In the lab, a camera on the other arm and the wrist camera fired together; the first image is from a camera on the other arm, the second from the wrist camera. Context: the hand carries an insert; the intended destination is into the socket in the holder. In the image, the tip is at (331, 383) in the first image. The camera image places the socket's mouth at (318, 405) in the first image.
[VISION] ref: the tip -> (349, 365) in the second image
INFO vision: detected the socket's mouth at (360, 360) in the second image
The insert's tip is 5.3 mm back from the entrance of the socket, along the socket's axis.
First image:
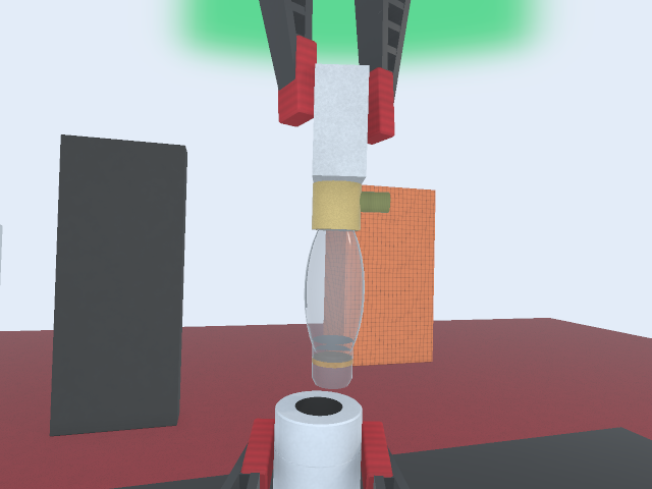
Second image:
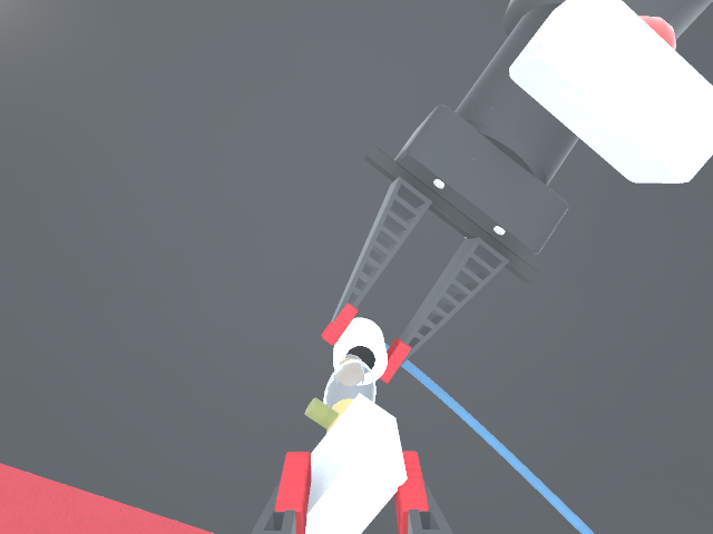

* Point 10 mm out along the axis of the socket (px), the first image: (319, 369)
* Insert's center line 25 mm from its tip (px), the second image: (349, 393)
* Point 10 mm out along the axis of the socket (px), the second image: (360, 369)
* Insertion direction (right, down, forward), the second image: [-0.01, -0.18, 0.98]
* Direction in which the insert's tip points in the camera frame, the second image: [-0.01, -0.18, 0.98]
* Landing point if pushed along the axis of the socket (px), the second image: (350, 360)
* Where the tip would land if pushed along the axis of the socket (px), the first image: (331, 402)
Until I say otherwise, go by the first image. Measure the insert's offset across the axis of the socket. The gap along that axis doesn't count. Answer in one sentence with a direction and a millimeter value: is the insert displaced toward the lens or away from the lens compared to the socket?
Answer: It is displaced 2.8 mm away from the lens.
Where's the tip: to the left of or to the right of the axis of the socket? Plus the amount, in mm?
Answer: 3.4 mm right
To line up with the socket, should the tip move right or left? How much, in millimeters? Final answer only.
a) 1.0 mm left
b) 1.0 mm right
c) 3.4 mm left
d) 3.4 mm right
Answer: c
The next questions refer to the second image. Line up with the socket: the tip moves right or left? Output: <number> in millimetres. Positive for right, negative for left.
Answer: 4.4
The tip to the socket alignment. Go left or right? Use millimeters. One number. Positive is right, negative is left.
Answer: 4.4
